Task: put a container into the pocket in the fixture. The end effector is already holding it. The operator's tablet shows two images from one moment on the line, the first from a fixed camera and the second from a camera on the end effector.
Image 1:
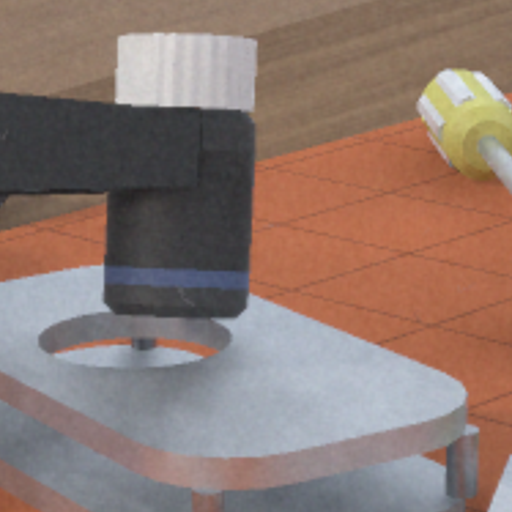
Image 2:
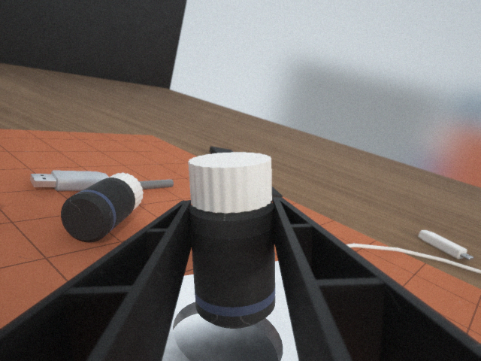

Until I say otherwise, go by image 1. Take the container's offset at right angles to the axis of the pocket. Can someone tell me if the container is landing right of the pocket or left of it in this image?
It's landing right of it.
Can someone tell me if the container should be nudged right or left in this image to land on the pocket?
It should be nudged left.
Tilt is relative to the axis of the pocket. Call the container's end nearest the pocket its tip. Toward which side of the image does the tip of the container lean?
Left
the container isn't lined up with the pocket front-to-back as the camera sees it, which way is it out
forward, toward the camera
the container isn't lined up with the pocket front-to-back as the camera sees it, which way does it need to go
back, away from the camera
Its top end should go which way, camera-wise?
Toward the camera.
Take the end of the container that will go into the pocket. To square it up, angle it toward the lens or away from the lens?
Away from the lens
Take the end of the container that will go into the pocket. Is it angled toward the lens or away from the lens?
Toward the lens
